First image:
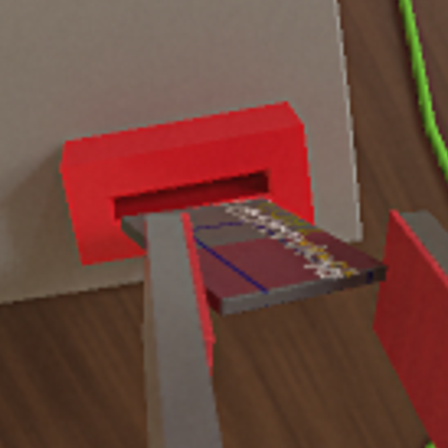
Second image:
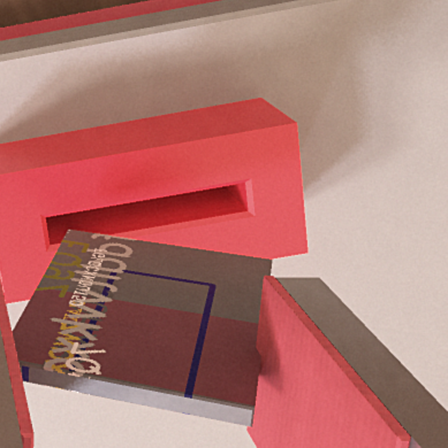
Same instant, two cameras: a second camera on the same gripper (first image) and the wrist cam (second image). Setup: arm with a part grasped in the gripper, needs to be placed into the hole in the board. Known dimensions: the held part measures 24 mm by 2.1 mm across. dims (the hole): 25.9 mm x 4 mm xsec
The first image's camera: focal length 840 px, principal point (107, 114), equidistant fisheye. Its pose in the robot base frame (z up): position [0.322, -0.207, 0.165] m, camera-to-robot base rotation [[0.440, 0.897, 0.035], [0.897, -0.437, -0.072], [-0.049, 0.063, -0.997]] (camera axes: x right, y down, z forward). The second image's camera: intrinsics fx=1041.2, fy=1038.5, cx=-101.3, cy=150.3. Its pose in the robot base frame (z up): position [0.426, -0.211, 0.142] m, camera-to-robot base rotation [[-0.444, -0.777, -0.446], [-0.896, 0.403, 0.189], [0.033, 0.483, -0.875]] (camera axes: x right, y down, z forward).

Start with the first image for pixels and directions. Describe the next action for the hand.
Tilt the part's tail end 21 degrees left, pivoting on its leading end. Turn it 11 degrees counterclockwise, as seen from its tail end. Move the part 1 mm away from the camera. Then push it straight in.
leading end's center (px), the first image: (194, 213)
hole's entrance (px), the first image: (191, 197)
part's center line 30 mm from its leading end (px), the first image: (301, 284)
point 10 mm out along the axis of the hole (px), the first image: (196, 222)
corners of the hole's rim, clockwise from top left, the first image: (110, 200), (267, 172), (270, 194), (115, 222)
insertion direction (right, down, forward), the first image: [0.01, -0.28, 0.96]
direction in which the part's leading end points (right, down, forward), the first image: [-0.35, -0.19, 0.92]
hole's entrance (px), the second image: (147, 215)
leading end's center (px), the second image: (166, 251)
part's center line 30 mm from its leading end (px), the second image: (123, 381)
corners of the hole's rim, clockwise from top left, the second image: (46, 218), (246, 183), (249, 212), (50, 246)
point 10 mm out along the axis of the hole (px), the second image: (166, 244)
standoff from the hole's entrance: 9 mm
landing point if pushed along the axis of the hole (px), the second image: (149, 224)
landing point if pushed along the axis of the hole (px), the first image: (189, 190)
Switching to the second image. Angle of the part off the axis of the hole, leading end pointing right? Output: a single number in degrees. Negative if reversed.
21
